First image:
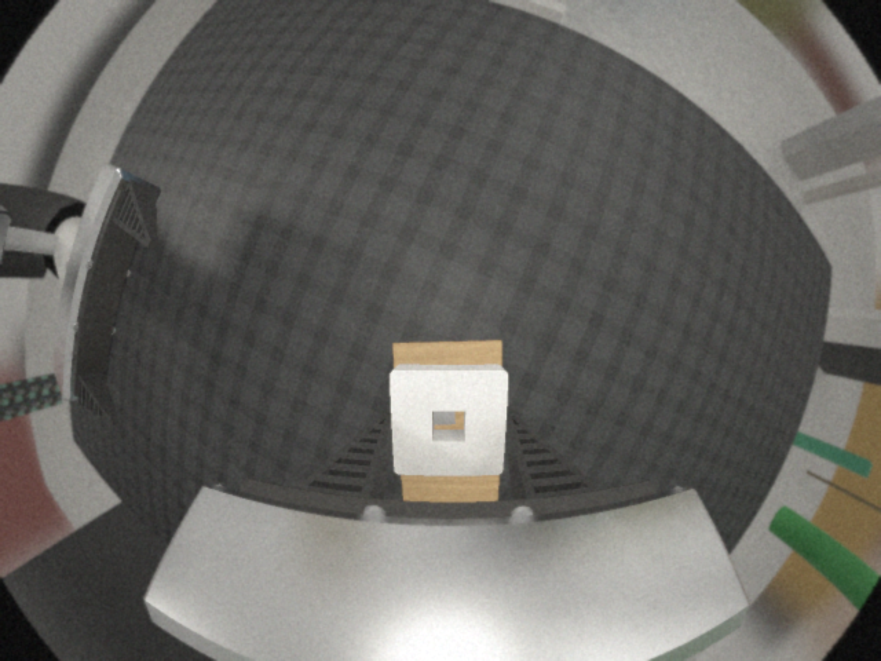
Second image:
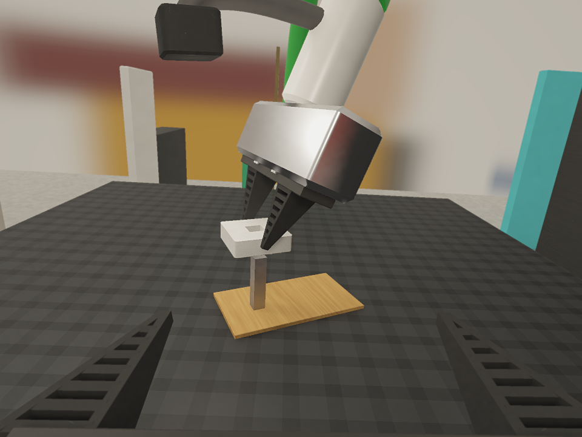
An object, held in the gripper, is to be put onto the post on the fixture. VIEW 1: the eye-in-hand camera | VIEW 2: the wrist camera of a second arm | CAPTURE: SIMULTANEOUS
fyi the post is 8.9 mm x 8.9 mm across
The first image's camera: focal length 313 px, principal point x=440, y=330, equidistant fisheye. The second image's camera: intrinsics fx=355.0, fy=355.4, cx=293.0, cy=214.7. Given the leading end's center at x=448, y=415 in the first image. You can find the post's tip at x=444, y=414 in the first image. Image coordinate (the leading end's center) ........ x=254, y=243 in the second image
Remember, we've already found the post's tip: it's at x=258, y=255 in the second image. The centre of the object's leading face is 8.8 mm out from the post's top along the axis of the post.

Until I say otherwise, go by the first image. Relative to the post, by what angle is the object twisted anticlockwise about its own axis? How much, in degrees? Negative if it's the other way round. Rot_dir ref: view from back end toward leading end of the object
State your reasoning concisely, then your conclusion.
Across its leading end, its midline runs from x=397, y=414 to x=500, y=415
Matched to the post, that would run from x=397, y=415 to x=500, y=413
So it's rolled about 1° clockwise
So: -1
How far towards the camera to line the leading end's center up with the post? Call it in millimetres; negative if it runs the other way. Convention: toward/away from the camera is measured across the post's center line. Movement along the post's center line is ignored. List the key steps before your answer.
The first image: leading end at x=448, y=415, post at x=444, y=414
The second image: leading end at x=254, y=243, post at x=258, y=255
Let g be the gap along the axis, d the offset away from the first image's camera, and s the offset to the right in the first image
s ≈ 1.8 mm
In the first image it looks 0.3 mm out along the axis: 0.33 g + 0.94 d - 0.02 s = 0.3
In the second image it looks 8.4 mm out along the axis: 0.91 g + 0.13 d + 0.39 s = 8.4
Solving: g = 8.9 mm, d = -2.8 mm
So: -2.8
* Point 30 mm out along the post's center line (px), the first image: x=442, y=444
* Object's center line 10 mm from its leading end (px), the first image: x=448, y=425
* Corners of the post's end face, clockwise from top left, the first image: x=433, y=404, x=455, y=404, x=455, y=424, x=433, y=424
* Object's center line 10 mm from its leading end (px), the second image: x=255, y=230
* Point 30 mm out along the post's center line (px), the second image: x=260, y=215
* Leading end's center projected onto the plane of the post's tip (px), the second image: x=254, y=255
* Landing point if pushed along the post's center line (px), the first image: x=448, y=408
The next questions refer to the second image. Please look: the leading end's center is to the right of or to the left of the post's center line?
Left
